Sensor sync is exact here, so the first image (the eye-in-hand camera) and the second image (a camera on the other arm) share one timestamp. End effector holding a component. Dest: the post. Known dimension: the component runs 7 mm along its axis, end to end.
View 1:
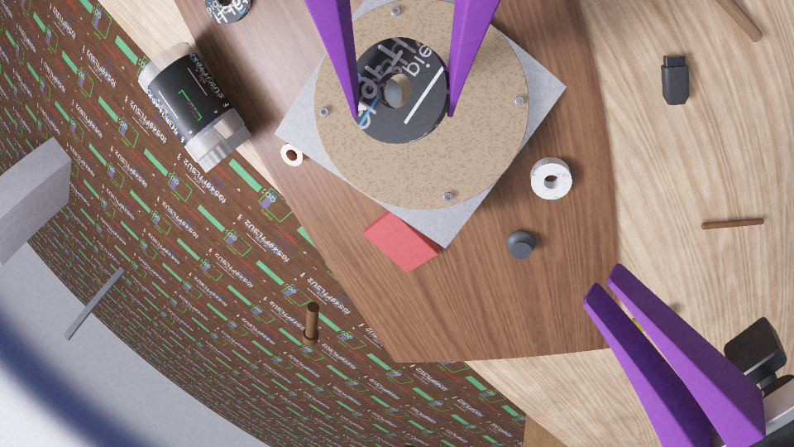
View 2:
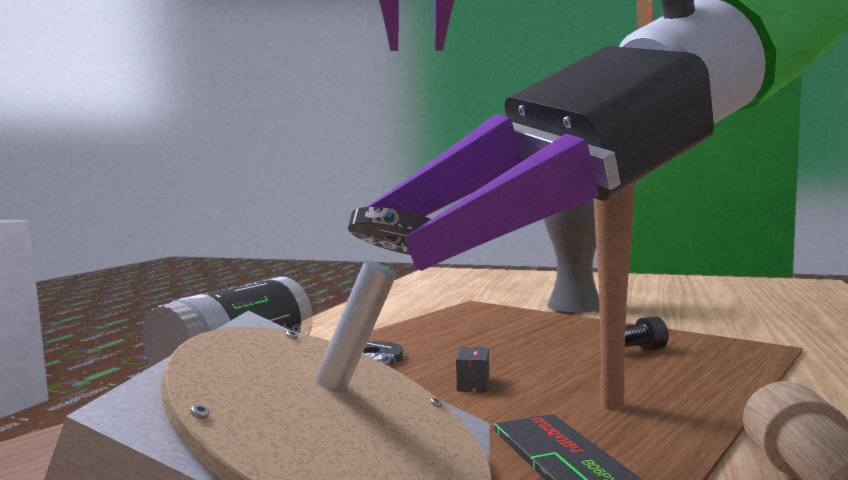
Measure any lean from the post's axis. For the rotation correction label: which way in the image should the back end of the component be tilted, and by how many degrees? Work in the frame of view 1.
Right, 25°

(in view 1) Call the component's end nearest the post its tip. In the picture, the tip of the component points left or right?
right

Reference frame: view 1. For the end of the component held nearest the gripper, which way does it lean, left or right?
left

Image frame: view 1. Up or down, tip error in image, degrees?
Down 2°

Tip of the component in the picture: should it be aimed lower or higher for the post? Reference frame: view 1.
higher

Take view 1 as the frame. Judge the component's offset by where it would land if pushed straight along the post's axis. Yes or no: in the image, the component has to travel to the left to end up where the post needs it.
Yes

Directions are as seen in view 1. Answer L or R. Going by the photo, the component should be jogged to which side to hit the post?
L
